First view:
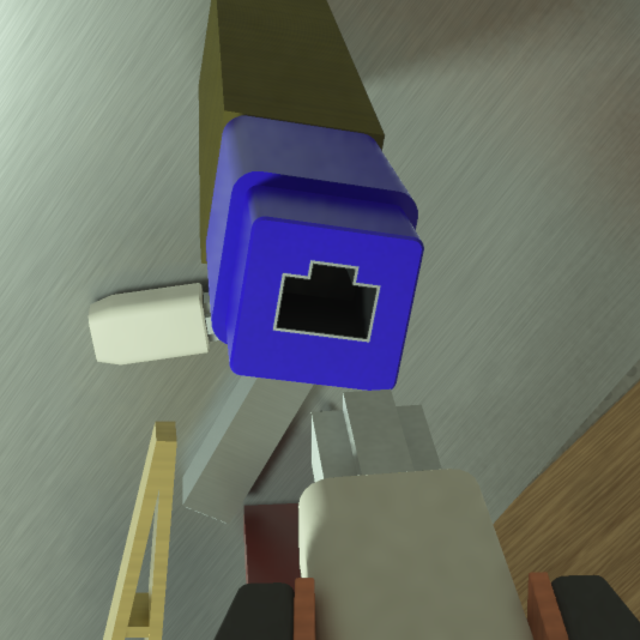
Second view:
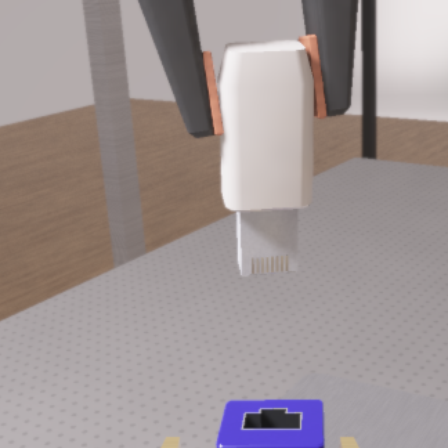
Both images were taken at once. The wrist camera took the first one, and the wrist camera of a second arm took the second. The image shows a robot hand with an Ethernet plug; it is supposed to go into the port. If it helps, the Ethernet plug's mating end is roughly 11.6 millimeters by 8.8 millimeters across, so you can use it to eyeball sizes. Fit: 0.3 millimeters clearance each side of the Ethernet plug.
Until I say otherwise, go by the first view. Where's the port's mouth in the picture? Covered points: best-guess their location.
[326, 307]

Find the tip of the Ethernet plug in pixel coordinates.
[365, 432]

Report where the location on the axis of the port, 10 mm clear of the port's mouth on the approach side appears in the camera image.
[335, 335]

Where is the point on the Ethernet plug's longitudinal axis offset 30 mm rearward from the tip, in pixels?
[415, 635]

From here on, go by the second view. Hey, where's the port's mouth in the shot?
[272, 420]

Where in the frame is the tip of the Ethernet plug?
[267, 267]

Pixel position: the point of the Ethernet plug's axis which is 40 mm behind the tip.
[265, 74]

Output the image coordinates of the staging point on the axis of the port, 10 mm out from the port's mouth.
[270, 378]

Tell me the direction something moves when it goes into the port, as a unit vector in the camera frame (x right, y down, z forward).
[0.04, 0.97, 0.26]

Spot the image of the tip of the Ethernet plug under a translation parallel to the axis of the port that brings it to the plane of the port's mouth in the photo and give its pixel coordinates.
[274, 423]

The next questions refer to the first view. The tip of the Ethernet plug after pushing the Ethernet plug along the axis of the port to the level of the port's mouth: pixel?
[328, 316]

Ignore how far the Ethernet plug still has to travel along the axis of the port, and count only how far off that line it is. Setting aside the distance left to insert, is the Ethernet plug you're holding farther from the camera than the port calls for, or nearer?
Farther

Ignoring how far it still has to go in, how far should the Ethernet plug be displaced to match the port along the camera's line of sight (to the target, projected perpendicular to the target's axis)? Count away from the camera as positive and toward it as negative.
-1 mm

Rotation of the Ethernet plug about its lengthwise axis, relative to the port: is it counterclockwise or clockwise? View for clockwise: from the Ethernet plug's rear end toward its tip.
Counterclockwise

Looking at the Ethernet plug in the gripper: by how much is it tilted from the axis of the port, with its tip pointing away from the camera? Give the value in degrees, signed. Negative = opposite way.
-9

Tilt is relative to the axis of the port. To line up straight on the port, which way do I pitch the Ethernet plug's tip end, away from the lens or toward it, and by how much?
Away from the lens, 9°
